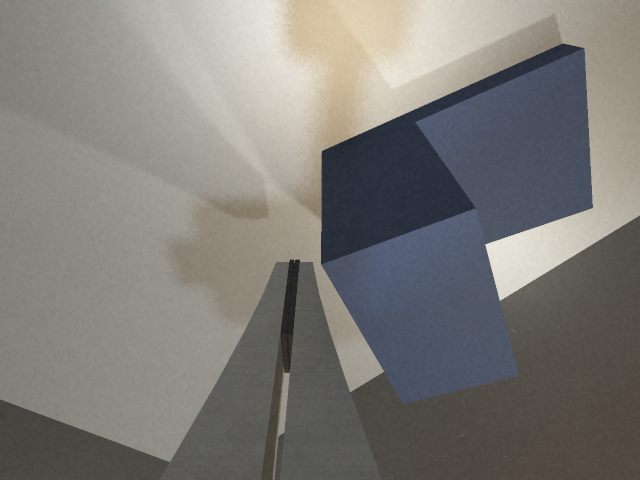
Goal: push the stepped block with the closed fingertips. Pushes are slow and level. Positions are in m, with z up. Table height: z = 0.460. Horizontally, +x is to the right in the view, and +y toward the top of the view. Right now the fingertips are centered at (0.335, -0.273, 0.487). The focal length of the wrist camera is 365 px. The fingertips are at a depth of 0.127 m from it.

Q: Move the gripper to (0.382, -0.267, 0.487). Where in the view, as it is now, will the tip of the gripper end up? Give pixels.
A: (435, 263)

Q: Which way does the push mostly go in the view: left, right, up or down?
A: right

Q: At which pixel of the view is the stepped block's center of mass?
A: (427, 227)

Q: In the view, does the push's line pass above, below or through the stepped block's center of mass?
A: Below it

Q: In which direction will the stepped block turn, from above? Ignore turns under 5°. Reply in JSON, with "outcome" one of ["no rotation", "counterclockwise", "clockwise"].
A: {"outcome": "counterclockwise"}

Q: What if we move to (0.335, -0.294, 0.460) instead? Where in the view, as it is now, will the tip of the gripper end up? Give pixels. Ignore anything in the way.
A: (301, 274)

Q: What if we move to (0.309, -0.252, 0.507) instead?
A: (195, 265)

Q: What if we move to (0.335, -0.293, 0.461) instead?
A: (301, 273)

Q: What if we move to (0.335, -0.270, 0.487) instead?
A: (295, 269)

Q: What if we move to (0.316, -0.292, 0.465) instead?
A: (257, 277)

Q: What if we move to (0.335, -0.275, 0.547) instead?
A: (278, 466)
